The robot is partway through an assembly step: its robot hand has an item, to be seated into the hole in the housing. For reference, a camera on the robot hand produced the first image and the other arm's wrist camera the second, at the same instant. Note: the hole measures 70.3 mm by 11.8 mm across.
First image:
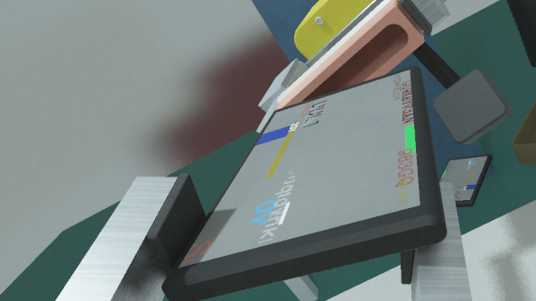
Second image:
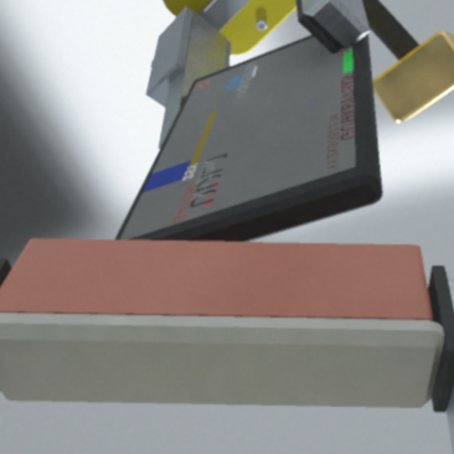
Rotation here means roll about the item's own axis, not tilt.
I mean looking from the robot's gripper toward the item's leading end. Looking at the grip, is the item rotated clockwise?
no
